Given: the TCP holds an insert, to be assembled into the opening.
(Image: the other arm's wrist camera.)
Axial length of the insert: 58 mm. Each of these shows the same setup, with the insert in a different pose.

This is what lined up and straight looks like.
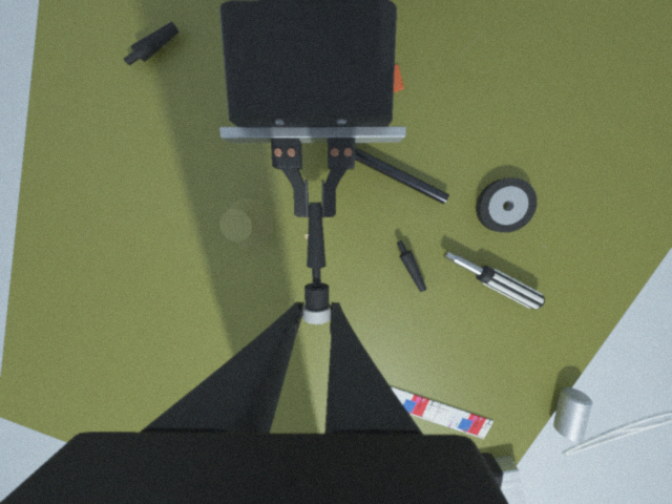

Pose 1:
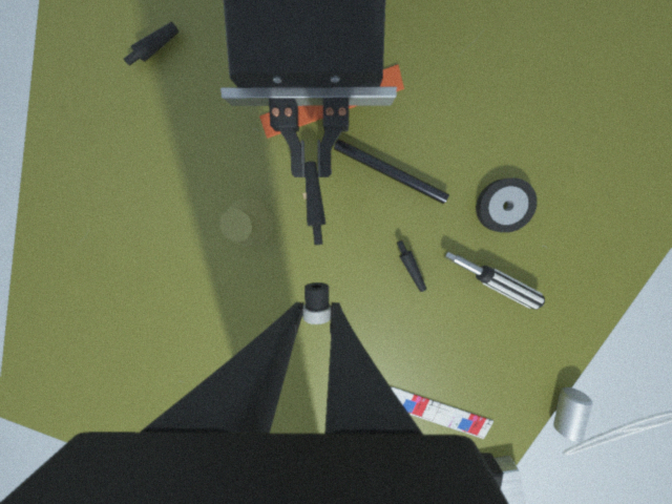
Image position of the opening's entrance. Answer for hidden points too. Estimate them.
x=316, y=286

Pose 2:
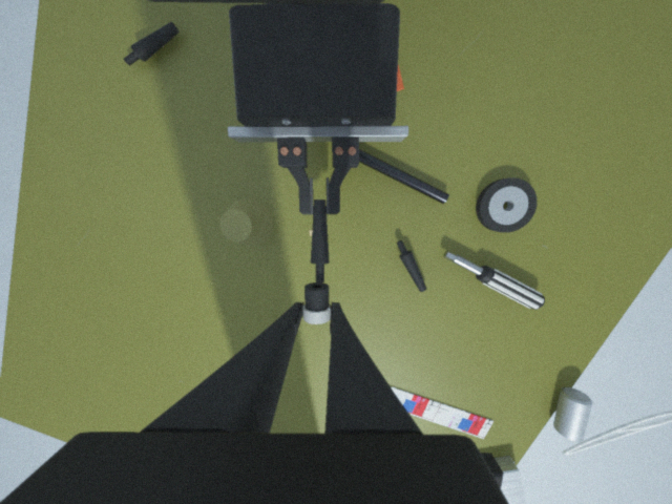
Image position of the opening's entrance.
x=316, y=286

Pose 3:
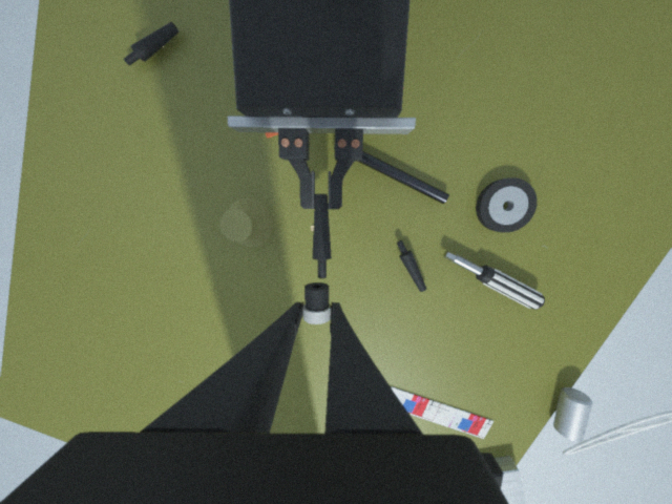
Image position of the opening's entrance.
x=316, y=286

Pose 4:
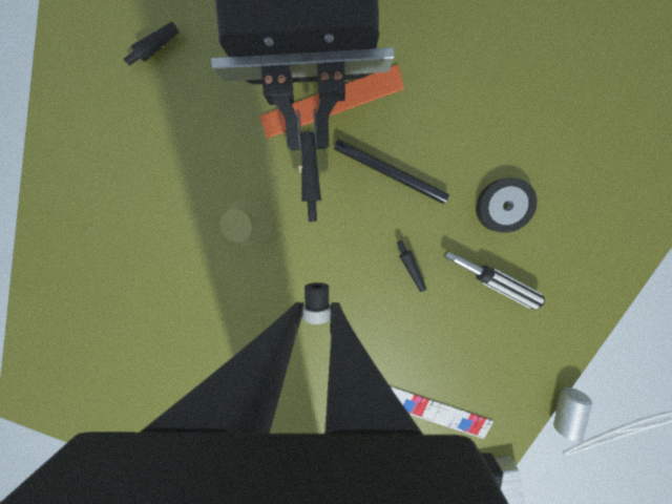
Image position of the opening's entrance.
x=316, y=286

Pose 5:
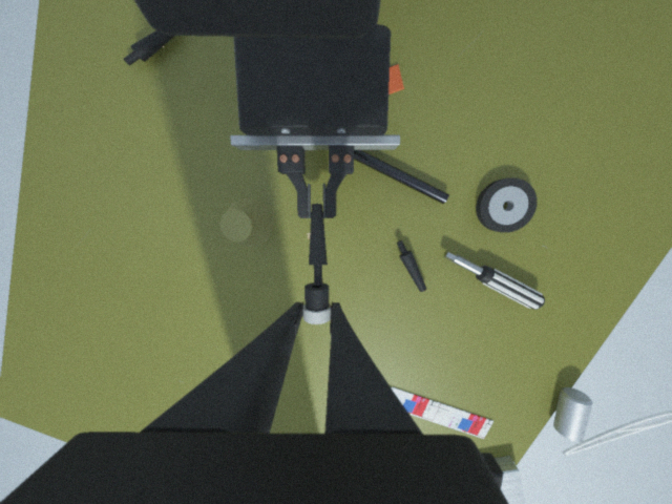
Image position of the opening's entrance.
x=316, y=286

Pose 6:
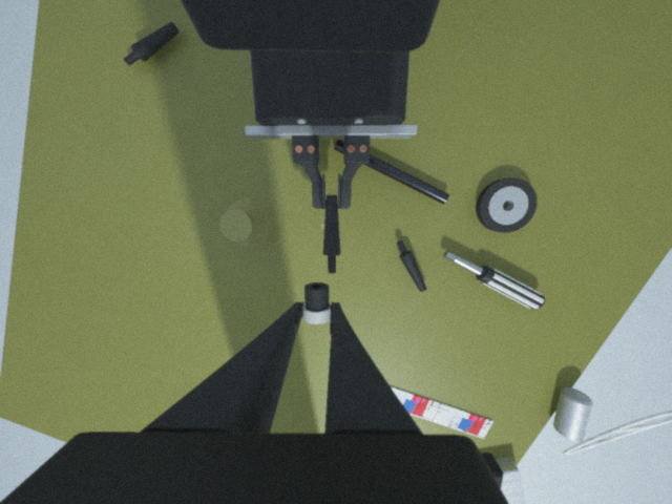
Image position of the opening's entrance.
x=316, y=286
